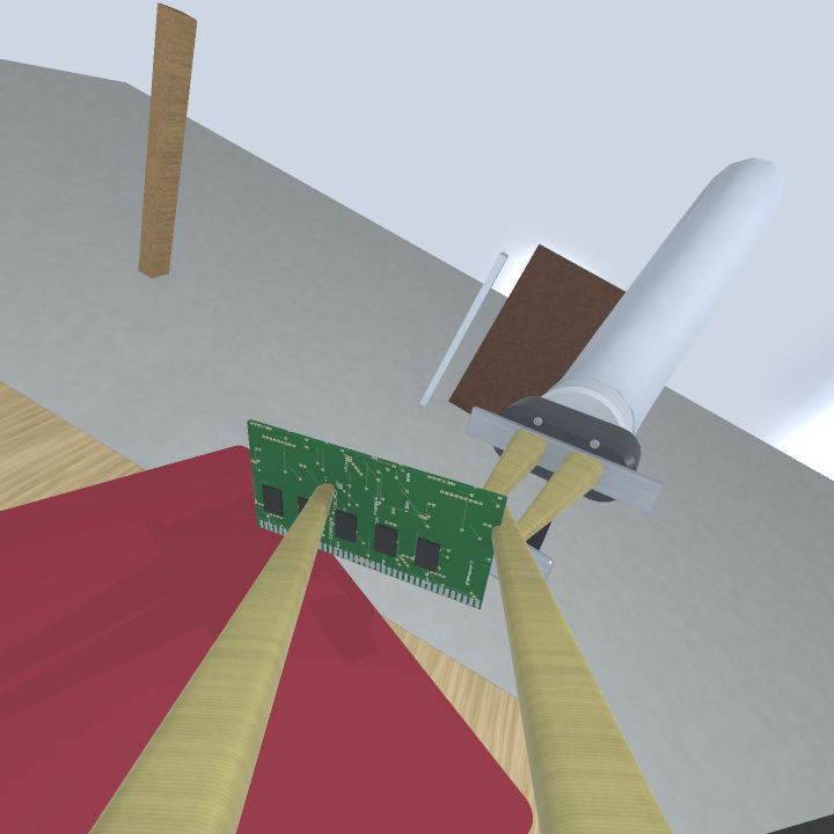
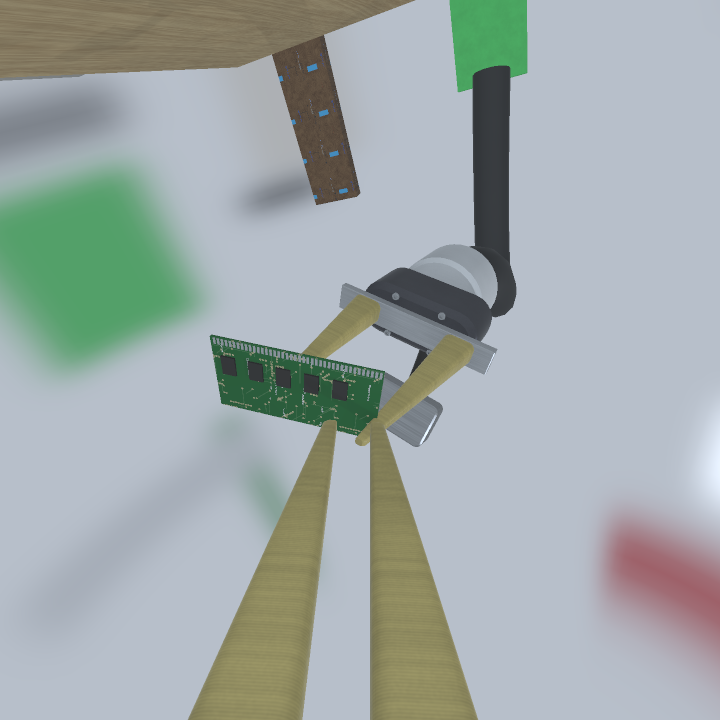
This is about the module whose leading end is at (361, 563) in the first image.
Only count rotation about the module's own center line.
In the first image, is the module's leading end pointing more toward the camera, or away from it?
Away

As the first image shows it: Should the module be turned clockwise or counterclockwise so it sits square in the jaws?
Counterclockwise

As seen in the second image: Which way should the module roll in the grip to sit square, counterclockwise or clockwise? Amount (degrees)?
Clockwise, 19.4°

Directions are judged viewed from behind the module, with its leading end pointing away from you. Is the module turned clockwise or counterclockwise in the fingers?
Clockwise

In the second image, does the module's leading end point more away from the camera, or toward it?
Toward
